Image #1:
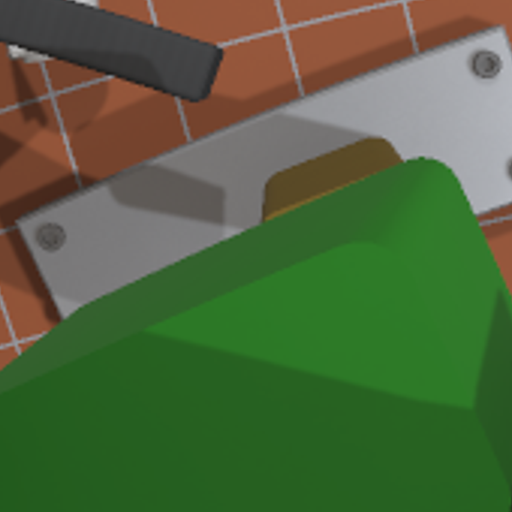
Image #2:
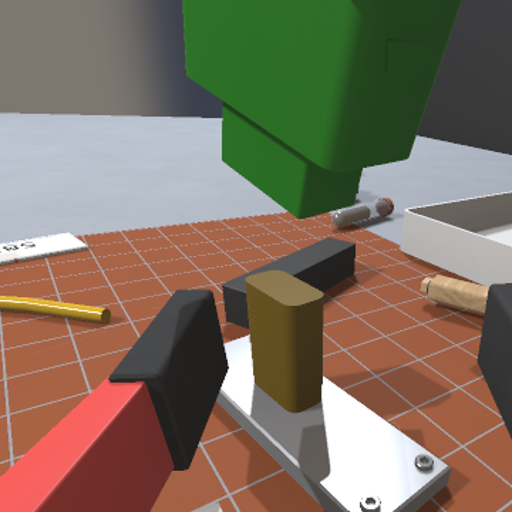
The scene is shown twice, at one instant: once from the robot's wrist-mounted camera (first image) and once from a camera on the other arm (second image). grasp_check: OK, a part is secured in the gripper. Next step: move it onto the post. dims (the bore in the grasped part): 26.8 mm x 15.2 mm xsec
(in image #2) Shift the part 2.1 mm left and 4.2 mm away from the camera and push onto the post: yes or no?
No. Swing the part's rear end 8 deg left and 15 deg away from the camera, pivoting on its leading end. Twist it 5 deg clockwise, as seen from its rear end. Then make that move, and push it straight on.
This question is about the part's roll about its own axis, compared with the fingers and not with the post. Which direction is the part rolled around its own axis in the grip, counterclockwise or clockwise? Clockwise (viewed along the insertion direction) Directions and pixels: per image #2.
Counterclockwise
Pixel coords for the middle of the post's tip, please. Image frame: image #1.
(346, 231)
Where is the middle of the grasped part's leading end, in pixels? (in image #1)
(322, 291)
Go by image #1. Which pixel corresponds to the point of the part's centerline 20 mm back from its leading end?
(276, 354)
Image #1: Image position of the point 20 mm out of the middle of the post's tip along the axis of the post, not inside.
(355, 263)
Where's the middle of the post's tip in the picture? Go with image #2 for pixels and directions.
(283, 286)
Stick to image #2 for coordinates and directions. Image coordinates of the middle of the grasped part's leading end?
(288, 182)
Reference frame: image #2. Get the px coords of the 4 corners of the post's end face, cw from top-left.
(240, 277), (278, 268), (329, 295), (289, 308)
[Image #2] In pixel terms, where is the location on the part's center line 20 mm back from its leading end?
(299, 95)
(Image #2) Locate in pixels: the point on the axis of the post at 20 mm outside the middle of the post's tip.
(280, 217)
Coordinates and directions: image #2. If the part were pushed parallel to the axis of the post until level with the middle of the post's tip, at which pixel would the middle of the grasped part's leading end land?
(291, 292)
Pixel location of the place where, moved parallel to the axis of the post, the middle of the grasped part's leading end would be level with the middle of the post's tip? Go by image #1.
(315, 238)
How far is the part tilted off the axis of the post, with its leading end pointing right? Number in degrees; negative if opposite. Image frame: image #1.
16
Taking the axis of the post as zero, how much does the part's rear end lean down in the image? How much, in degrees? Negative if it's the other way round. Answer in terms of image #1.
5
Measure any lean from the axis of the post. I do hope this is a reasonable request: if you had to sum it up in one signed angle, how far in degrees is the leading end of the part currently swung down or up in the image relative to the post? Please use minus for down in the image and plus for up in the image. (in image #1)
+5°
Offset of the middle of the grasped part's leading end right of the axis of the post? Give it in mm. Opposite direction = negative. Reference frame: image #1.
-4.6
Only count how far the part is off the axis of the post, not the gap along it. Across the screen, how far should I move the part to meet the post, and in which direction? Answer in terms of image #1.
4.6 mm to the right
